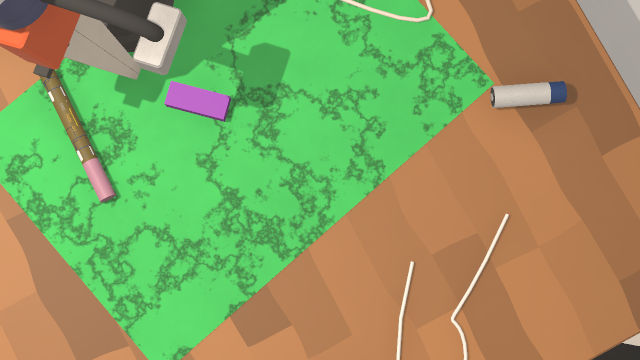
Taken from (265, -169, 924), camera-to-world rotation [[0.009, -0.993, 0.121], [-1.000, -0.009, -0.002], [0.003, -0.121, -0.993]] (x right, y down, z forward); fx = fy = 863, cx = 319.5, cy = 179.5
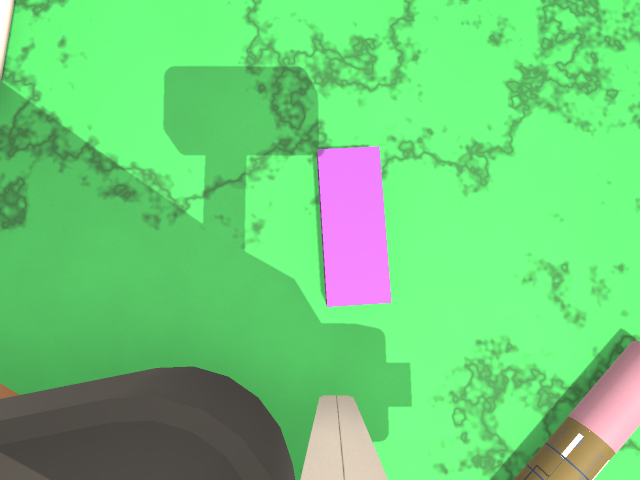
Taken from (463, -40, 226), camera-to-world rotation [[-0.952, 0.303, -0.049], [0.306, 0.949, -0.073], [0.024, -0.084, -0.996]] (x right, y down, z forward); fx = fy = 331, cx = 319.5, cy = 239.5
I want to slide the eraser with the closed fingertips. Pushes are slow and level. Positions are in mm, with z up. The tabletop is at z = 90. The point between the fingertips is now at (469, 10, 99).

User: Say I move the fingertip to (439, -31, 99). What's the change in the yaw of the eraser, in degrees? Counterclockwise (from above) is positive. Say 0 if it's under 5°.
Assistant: 8

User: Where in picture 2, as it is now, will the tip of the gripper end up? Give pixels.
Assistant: (378, 273)

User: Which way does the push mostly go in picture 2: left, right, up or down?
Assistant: up
